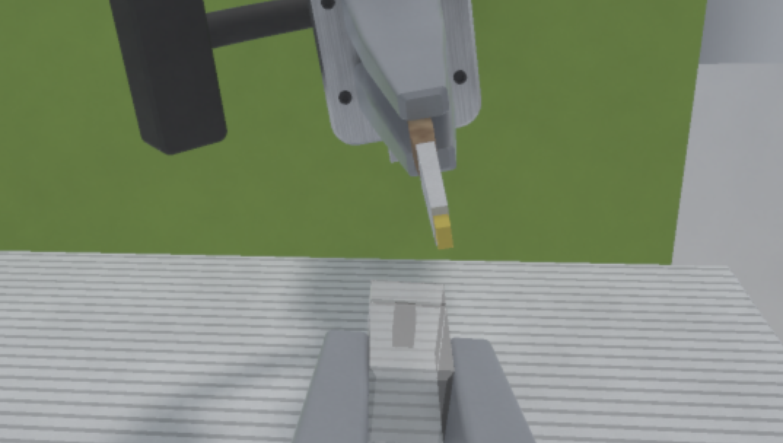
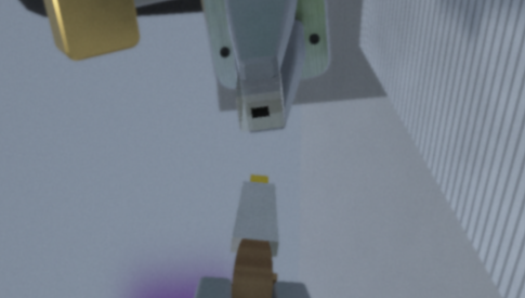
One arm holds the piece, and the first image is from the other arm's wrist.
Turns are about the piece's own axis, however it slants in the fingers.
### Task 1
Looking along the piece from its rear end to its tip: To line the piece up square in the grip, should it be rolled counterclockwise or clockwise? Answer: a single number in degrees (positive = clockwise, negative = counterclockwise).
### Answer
0
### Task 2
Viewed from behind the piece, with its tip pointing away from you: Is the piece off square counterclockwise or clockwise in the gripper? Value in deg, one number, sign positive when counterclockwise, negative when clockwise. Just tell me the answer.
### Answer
0
